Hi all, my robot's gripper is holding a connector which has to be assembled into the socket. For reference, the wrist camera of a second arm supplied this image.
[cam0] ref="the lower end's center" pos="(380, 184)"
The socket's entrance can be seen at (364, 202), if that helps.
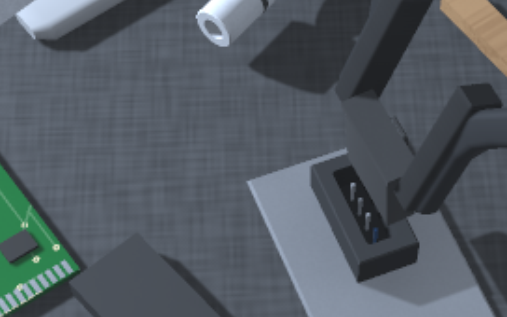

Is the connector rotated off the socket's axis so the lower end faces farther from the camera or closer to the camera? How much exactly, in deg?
Farther, 2°
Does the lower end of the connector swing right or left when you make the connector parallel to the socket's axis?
Left
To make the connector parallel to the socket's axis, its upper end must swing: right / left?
Right
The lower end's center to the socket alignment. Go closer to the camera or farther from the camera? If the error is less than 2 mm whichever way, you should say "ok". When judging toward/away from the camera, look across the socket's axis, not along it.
ok
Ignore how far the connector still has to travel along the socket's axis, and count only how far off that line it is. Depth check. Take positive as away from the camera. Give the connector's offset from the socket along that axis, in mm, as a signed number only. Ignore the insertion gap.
+1
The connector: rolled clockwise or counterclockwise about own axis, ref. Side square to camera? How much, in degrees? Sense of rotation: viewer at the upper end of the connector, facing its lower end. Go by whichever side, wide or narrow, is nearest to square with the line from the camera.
Counterclockwise, 26°
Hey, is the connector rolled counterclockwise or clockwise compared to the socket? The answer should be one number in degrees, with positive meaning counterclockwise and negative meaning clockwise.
3
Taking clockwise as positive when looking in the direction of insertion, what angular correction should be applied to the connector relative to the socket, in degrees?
3°
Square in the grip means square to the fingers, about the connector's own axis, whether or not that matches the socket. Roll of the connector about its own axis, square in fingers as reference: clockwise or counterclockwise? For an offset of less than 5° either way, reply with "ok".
ok
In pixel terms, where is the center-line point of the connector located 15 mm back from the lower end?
(380, 145)
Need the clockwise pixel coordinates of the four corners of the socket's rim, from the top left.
(331, 171), (361, 161), (398, 234), (367, 245)
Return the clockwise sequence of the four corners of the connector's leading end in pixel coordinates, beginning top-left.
(346, 155), (374, 143), (415, 214), (387, 226)
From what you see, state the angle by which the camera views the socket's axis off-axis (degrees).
33°
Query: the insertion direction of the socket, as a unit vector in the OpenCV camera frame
[-0.02, 0.43, 0.90]
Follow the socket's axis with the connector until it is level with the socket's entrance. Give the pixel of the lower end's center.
(379, 200)
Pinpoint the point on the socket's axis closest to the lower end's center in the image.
(365, 187)
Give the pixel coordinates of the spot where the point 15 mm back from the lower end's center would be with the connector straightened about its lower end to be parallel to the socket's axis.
(384, 143)
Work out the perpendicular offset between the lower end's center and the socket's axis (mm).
3 mm
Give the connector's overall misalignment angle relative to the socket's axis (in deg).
4°
